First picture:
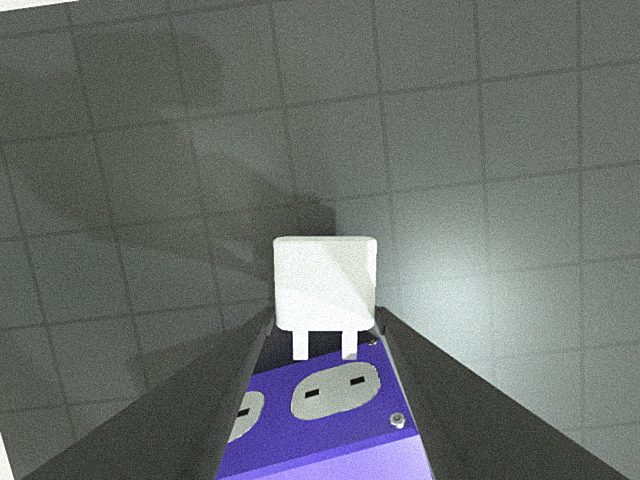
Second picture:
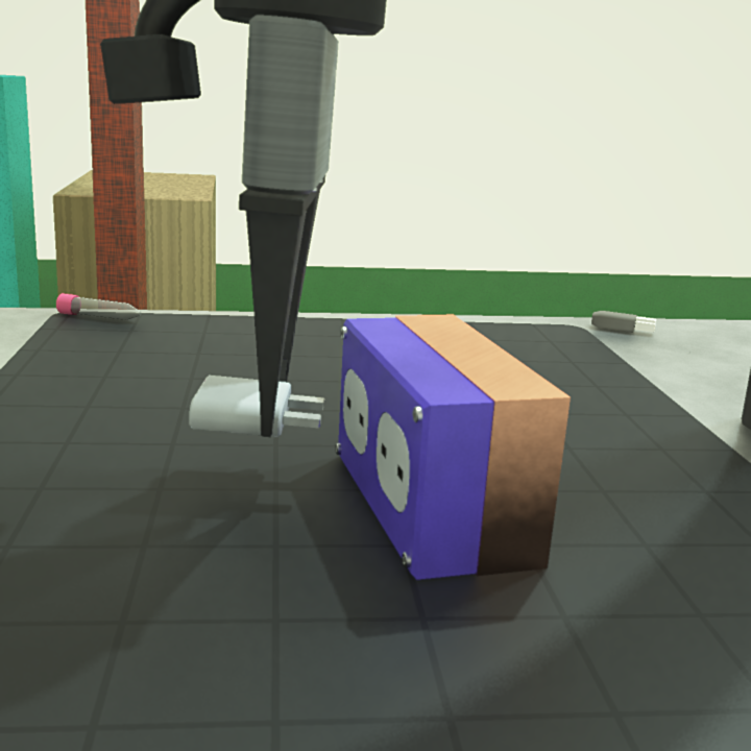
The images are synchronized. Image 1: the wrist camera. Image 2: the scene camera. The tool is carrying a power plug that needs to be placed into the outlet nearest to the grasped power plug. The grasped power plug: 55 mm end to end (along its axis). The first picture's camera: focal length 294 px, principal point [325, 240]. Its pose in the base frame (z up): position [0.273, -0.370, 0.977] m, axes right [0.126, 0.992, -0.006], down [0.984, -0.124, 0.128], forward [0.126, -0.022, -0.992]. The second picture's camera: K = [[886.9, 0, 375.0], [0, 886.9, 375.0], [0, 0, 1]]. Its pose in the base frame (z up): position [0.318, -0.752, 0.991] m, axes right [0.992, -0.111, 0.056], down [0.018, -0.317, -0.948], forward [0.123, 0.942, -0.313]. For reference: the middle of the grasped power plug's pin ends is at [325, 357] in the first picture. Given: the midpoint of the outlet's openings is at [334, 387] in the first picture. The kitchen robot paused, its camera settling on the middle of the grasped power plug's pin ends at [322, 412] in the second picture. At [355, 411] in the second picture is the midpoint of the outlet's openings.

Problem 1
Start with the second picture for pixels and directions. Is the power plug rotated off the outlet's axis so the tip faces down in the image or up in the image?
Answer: Down

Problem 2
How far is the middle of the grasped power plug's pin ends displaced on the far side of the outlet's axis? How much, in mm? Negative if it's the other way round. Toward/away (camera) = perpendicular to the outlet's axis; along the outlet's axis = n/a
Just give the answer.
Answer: 0.0

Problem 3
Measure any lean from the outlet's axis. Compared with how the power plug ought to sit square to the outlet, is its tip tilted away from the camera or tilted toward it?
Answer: Toward it
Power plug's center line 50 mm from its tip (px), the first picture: [325, 251]
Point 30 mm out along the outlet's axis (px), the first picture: [315, 328]
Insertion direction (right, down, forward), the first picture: [0.29, 0.95, 0.12]
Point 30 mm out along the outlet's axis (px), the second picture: [289, 414]
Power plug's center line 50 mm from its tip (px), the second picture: [211, 402]
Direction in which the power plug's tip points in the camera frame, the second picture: [1.00, 0.10, 0.02]
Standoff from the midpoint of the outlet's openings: 15.1 mm
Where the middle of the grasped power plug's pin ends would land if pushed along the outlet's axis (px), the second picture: [355, 411]
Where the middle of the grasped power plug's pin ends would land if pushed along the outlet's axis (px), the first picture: [334, 387]
